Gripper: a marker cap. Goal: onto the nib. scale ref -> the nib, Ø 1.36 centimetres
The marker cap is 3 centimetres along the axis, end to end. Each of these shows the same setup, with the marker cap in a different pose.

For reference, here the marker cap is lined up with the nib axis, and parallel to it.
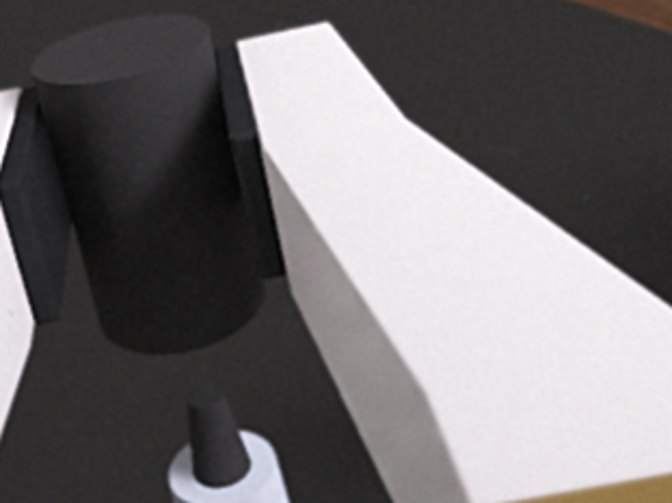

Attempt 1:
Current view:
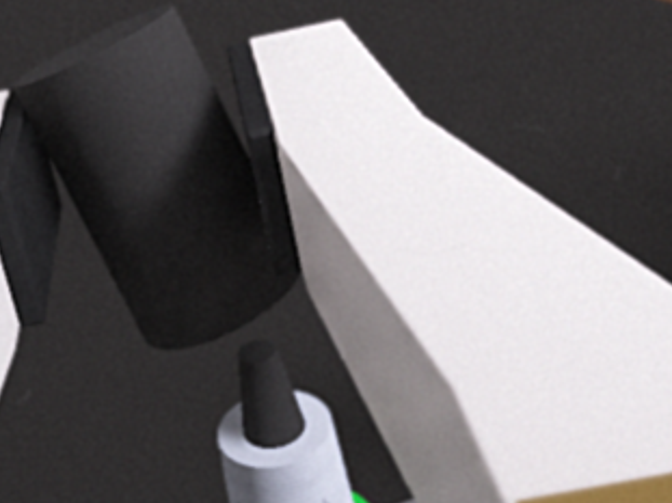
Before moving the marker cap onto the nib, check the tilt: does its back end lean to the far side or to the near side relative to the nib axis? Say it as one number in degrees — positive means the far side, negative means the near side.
+11
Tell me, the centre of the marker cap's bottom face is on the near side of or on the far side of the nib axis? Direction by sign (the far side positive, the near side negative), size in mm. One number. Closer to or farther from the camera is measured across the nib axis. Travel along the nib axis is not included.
+1.4
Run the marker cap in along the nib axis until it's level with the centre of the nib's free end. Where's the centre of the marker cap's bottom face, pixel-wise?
[234, 347]
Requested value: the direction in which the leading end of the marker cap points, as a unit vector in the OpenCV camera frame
[0.45, 0.89, 0.10]
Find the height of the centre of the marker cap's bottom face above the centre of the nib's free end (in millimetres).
5.8 mm

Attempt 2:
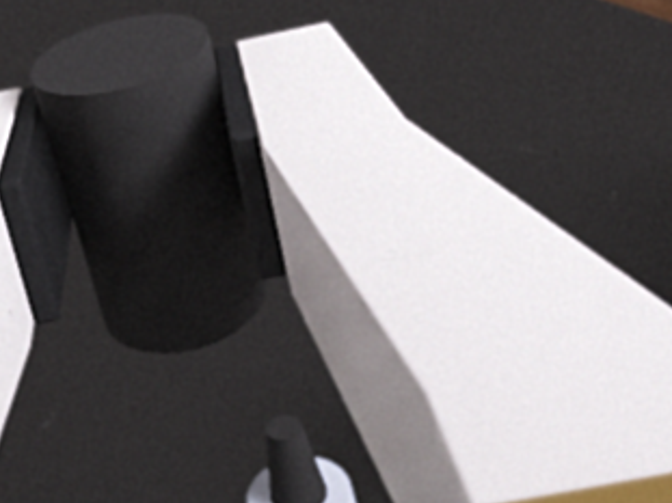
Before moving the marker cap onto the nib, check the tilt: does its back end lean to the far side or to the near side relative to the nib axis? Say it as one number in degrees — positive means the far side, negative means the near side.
-2
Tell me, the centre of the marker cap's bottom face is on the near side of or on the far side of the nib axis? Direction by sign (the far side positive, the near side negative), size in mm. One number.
-0.5
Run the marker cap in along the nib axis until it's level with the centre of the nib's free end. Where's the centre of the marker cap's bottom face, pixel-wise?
[221, 444]
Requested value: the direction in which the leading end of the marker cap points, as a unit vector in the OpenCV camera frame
[0.23, 0.91, 0.35]
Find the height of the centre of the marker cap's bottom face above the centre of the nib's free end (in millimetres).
19.6 mm

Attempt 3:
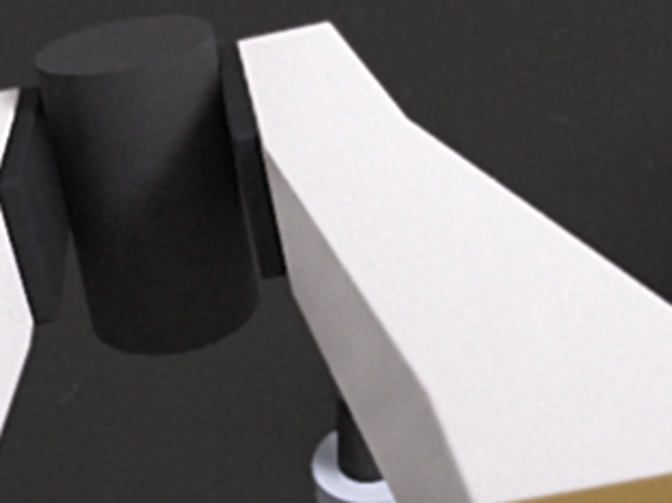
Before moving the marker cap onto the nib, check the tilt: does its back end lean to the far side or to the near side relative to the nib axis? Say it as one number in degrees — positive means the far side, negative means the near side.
+5
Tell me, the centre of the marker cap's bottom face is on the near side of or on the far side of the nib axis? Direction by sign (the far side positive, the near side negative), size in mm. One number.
+3.9
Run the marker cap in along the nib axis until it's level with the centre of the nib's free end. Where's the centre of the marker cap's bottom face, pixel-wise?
[197, 397]
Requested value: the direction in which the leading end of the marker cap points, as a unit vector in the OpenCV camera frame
[0.18, 0.95, 0.25]
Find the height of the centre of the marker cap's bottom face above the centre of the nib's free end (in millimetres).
11.7 mm

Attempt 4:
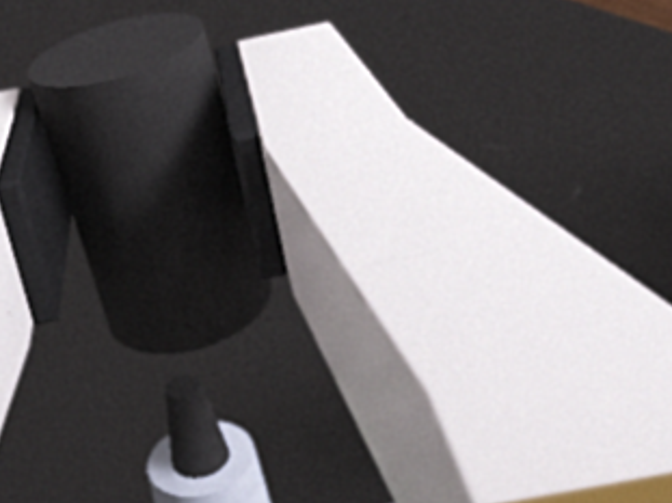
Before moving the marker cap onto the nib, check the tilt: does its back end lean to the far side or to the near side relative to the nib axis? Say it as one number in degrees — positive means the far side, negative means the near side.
0
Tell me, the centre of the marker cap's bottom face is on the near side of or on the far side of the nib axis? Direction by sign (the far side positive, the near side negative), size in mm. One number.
-0.9
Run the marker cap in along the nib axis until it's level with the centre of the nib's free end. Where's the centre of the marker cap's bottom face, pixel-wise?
[209, 384]
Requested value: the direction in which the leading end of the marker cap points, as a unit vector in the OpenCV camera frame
[0.26, 0.92, 0.29]
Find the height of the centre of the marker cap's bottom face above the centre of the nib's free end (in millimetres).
10.5 mm

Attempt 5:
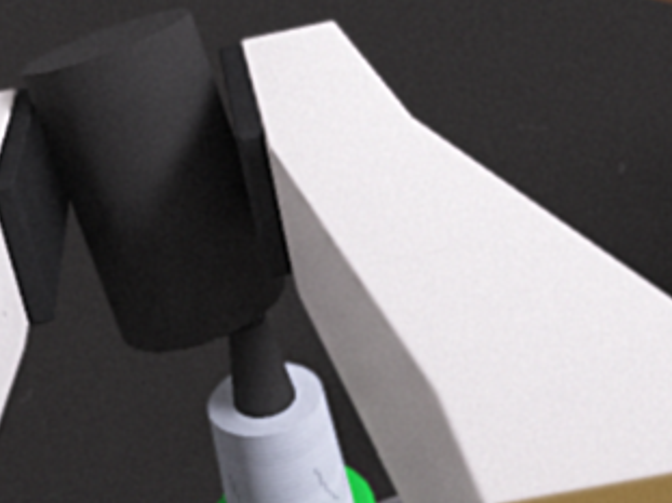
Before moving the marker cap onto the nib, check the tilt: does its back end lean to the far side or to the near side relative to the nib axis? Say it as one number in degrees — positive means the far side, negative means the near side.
+9
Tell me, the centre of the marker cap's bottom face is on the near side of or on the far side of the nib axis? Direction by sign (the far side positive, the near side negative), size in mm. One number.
+1.3
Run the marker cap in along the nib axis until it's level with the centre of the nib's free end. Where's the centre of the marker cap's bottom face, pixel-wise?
[207, 322]
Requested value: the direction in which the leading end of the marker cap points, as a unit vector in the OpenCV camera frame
[0.34, 0.93, 0.13]
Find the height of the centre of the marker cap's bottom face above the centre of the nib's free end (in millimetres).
1.8 mm

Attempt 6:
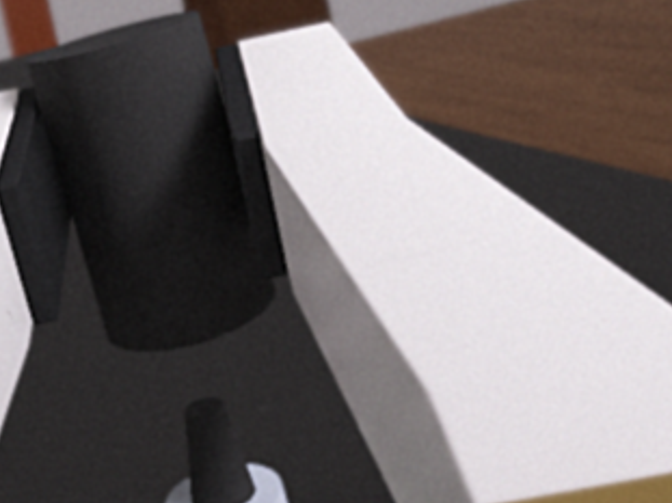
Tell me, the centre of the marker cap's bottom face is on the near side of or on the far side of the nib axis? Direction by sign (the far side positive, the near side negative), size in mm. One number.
+2.3
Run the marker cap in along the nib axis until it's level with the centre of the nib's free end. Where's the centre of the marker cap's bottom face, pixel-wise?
[209, 395]
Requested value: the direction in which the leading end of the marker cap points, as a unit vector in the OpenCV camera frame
[0.27, 0.96, 0.09]
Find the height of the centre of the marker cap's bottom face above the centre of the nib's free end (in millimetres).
9.1 mm

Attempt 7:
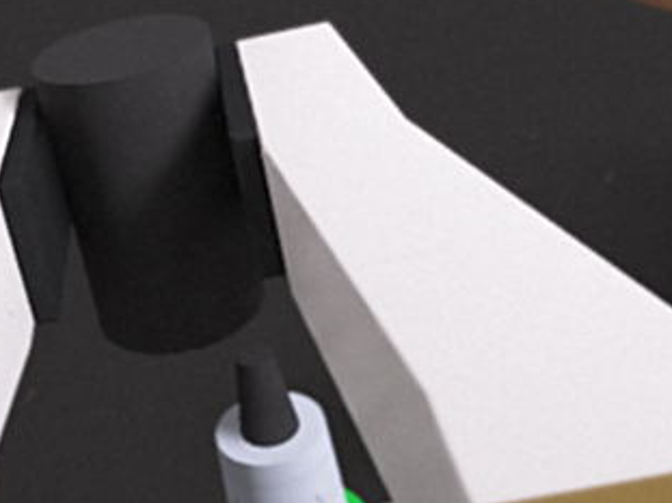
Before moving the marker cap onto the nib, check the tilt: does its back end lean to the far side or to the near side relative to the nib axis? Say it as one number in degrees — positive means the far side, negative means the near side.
0
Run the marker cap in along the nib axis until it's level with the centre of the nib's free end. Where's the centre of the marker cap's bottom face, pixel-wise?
[197, 366]
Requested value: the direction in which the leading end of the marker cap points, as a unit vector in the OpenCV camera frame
[0.22, 0.93, 0.29]
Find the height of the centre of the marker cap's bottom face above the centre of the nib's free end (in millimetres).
7.9 mm
